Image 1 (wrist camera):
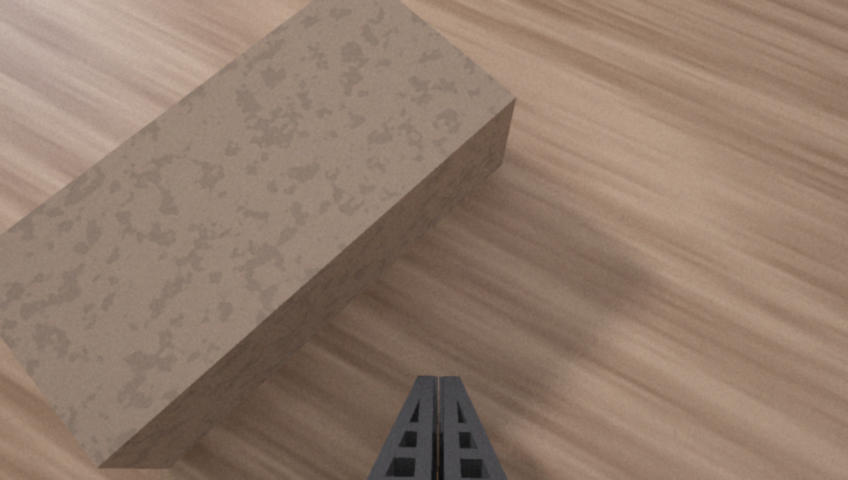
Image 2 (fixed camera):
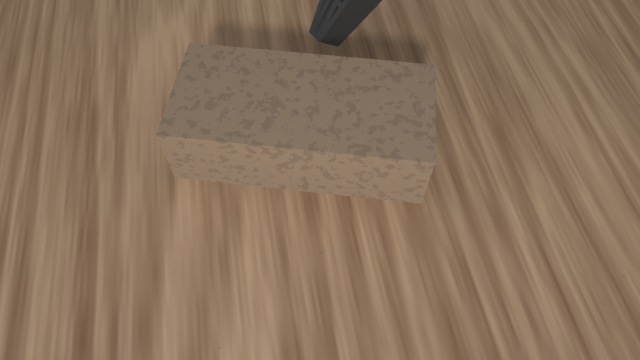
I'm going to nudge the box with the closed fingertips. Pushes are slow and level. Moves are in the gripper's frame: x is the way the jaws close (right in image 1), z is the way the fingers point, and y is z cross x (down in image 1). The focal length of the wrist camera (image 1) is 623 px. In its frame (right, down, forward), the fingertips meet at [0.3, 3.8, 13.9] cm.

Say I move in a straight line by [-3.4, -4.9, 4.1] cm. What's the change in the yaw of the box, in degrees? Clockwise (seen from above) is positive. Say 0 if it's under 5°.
-35
